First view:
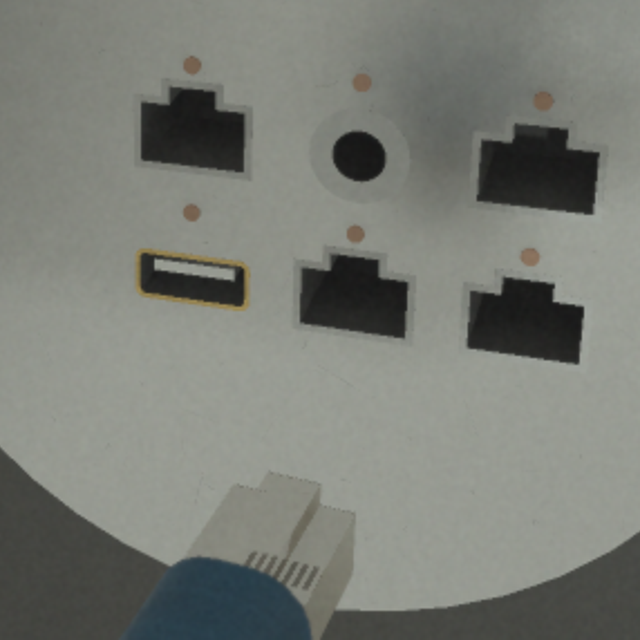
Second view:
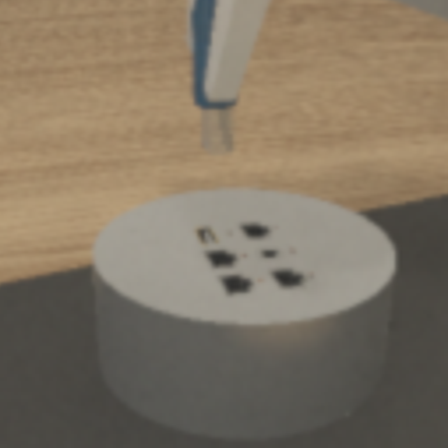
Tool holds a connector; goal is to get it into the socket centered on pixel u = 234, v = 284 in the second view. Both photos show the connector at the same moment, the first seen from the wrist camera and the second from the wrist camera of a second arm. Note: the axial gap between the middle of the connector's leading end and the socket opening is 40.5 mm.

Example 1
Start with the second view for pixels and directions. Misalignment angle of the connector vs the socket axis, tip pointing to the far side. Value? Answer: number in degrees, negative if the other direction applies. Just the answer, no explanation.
-5

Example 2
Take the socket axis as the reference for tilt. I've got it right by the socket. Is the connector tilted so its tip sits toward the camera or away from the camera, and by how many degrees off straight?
Tip toward the camera, 5°

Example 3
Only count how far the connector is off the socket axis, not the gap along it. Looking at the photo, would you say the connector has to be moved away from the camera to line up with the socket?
No

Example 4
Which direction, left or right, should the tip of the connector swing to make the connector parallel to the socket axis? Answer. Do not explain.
Left

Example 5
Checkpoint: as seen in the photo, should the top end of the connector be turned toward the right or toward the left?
right
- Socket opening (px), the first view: (524, 327)
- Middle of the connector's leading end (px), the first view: (293, 527)
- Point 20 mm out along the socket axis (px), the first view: (501, 419)
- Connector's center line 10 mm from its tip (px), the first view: (255, 590)
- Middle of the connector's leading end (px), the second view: (216, 150)
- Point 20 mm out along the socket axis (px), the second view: (235, 228)
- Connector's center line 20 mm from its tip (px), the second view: (215, 89)
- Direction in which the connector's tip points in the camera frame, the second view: [0.03, 0.93, 0.38]
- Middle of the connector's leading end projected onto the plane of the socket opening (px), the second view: (215, 263)
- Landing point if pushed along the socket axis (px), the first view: (379, 325)
